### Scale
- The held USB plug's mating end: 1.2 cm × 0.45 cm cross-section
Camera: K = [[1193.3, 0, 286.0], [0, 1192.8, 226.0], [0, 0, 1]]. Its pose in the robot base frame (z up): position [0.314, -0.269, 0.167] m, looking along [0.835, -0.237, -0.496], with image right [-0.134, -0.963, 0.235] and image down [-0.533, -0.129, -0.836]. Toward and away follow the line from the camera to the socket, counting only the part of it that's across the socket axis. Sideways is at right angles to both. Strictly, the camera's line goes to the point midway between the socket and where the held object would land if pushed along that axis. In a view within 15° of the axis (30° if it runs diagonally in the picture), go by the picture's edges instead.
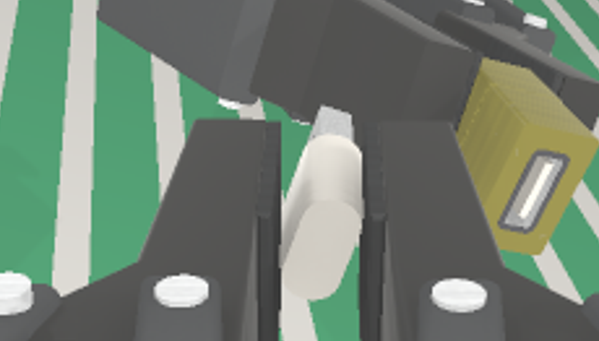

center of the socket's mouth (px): (533, 192)
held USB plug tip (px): (322, 147)
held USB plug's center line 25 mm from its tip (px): (321, 231)
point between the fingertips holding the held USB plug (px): (321, 210)
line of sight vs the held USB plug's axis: 24°
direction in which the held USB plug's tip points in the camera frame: [0.03, -0.46, 0.89]
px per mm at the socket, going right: 6.7
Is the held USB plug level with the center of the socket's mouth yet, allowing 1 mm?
yes
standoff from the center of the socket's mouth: 0.0008 m
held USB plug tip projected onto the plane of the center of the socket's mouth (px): (320, 144)
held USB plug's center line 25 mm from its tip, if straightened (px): (379, 247)
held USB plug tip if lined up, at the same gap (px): (535, 195)
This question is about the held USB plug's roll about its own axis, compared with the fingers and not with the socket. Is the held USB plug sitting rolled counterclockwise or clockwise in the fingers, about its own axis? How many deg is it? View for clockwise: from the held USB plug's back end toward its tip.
clockwise, 18°
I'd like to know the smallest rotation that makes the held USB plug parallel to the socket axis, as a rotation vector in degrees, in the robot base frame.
[0, -2, 17]
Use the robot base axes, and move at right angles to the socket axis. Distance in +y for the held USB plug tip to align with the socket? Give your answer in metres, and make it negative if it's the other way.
-0.0355
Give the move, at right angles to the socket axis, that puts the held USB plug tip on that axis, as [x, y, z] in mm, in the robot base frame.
[4.3, -35.5, -4.7]
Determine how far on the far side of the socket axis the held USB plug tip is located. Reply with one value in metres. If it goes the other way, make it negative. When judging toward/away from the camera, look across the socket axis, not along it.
-0.0293
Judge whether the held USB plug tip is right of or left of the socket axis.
left
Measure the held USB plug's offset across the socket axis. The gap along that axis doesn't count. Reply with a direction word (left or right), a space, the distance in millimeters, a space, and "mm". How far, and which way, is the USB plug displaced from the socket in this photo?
left 21.0 mm
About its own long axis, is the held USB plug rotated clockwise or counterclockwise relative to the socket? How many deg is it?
counterclockwise, 2°
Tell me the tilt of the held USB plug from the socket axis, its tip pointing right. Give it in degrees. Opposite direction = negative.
10
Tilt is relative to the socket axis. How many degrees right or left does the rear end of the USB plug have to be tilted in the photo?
10° right.
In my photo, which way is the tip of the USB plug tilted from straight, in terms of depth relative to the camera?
Away from the camera
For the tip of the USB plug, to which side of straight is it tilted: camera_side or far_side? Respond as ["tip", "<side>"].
["tip", "far_side"]
